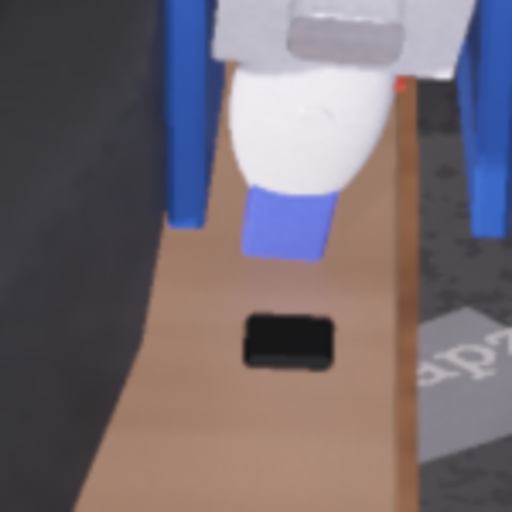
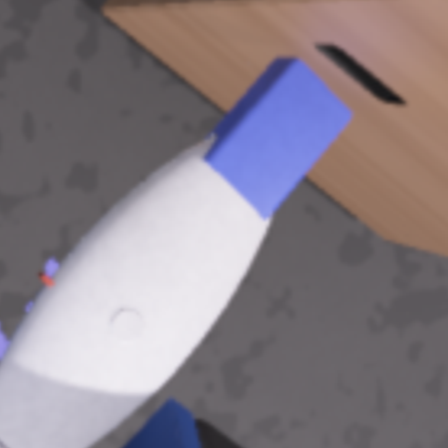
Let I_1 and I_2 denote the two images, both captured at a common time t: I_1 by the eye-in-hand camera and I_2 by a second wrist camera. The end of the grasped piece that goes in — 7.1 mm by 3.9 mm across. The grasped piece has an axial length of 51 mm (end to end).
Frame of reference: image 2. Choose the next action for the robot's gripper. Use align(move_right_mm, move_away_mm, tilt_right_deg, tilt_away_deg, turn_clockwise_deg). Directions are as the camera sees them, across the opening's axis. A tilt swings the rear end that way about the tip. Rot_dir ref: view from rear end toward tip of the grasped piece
align(2.4, -8.0, 6, 2, 1)
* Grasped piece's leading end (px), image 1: (283, 236)
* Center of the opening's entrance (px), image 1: (288, 341)
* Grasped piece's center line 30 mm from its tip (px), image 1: (322, 45)
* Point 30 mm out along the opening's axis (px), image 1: (284, 156)
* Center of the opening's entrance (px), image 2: (360, 74)
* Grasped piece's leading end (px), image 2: (315, 84)
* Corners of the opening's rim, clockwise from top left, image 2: (309, 43), (337, 44), (412, 106), (382, 103)
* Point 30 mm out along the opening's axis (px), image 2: (133, 413)
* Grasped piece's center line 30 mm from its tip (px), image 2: (71, 372)
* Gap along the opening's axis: 0.5 mm
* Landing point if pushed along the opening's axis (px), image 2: (318, 79)
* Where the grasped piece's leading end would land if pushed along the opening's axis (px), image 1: (283, 239)

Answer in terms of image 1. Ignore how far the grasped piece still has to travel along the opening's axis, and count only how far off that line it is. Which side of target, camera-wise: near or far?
Far.
